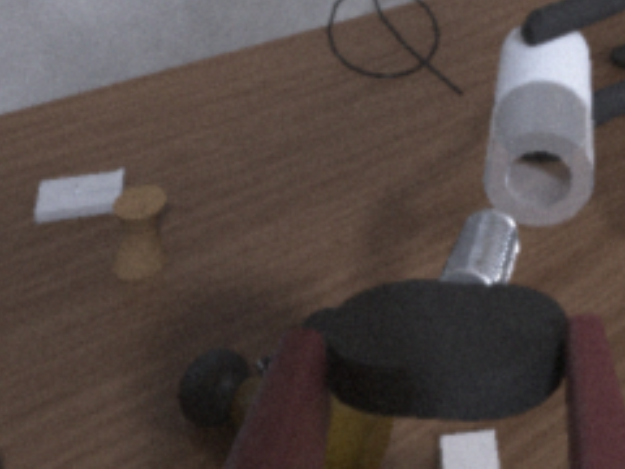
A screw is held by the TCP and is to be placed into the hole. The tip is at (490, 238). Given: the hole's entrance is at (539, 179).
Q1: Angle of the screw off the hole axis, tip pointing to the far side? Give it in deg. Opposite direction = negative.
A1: 16

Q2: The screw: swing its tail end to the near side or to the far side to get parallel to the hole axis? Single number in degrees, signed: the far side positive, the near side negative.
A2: 16

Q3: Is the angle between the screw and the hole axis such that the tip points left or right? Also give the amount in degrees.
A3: right, 7°

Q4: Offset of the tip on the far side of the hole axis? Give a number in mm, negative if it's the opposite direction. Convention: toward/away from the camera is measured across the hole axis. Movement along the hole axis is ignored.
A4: 8.0

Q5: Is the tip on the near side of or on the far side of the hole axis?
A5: far side

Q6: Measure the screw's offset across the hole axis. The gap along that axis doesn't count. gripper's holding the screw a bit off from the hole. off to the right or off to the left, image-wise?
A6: to the left

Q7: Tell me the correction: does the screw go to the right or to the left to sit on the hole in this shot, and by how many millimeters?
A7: To the right, 5.7 millimeters
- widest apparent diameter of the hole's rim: 67 px
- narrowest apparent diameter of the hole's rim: 56 px
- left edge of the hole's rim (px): (505, 177)
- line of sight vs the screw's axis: 25°
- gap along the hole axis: 1.9 mm
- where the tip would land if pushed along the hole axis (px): (491, 228)
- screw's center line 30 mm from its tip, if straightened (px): (465, 452)
